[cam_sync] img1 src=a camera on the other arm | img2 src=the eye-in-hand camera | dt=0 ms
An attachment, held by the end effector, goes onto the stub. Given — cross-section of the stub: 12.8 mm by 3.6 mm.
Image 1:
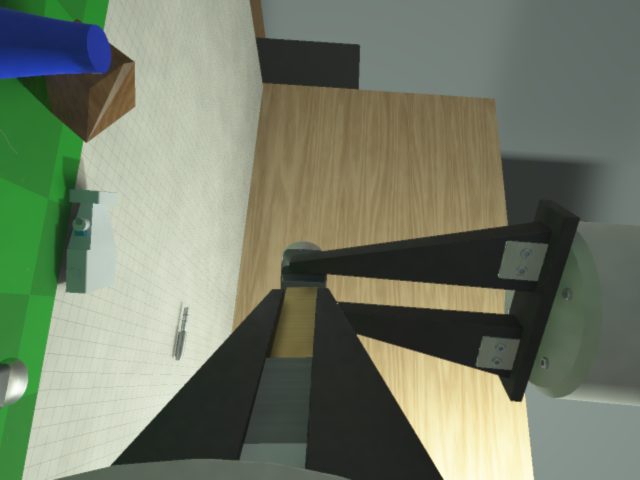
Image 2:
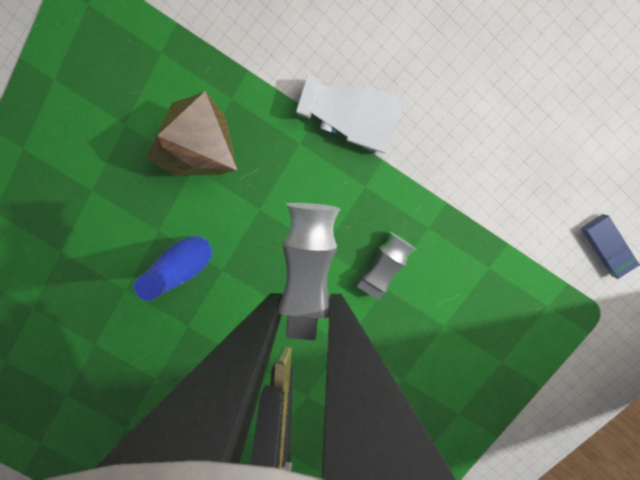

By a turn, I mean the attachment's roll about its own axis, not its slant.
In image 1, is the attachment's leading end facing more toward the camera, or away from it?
toward
